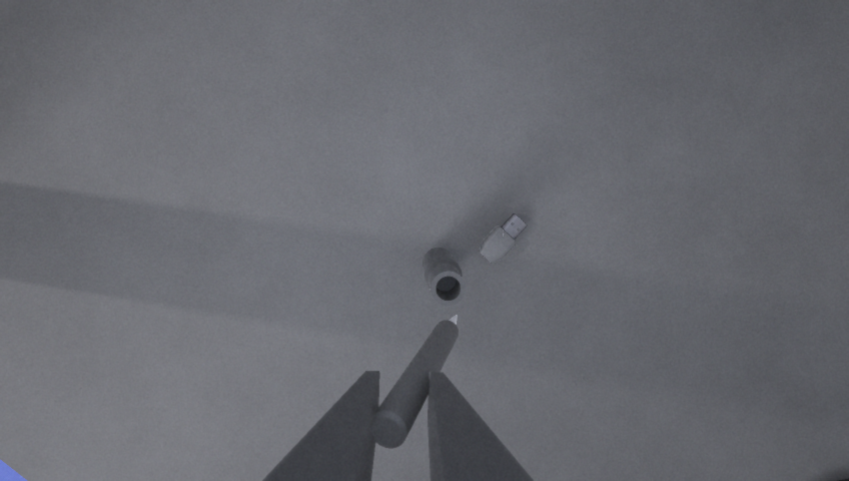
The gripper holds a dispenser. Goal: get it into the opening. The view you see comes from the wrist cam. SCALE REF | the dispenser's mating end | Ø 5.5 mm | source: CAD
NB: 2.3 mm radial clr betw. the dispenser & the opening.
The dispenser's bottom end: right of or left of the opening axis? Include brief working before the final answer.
Tip at (456, 315), opening at (448, 288)
Gap along the axis ≈ 1.4 mm
Pushed straight in, it lands at (456, 314)
Its miss has a component of 7.8 px right
Scale that way ≈ 2.45 px/mm
Offset = 7.8 / 2.45 = 3.2 mm
Final answer: right
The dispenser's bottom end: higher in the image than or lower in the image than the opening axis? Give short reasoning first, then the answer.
Tip at (456, 315), opening at (448, 288)
Gap along the axis ≈ 1.4 mm
Pushed straight in, it lands at (456, 314)
Its miss has a component of 26.5 px down in the image
Scale that way ≈ 2.42 px/mm
Offset = 26.5 / 2.42 = 11.0 mm
Final answer: lower
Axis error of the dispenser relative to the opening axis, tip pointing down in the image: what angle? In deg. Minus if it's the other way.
-2
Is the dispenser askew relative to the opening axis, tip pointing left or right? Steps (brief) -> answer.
Tip at (456, 315)
50 mm back along its center line: (426, 366)
If it were straight, that would be at (473, 362)
The difference has a component of 46.9 px left
At about 3.38 px/mm, that's 46.9 / 3.38 = 13.9 mm
Its tail end leans asin(13.9 / 50) = 16° that way, so its tip points right
Final answer: right
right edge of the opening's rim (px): (460, 288)
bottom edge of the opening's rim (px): (448, 300)
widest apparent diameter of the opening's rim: 25 px
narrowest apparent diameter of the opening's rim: 24 px
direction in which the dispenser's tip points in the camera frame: [0.23, -0.13, 0.96]
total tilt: 16 degrees
